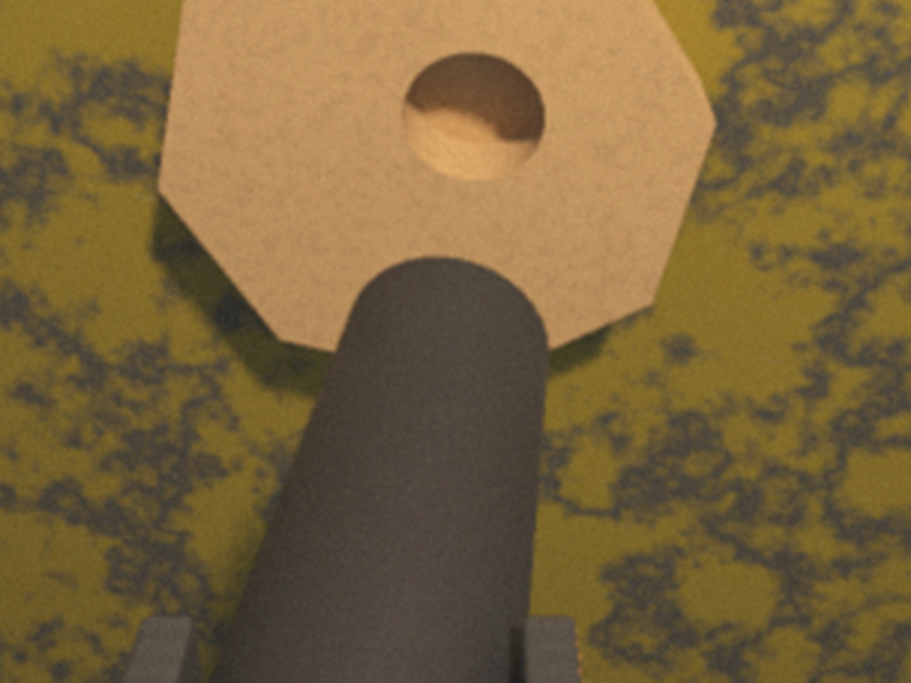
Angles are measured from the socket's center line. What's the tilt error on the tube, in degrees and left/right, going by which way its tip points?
4° right
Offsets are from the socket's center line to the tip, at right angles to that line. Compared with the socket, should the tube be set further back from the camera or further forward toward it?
Further forward
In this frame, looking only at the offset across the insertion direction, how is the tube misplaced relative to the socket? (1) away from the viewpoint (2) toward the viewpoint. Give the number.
1
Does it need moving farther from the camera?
No.
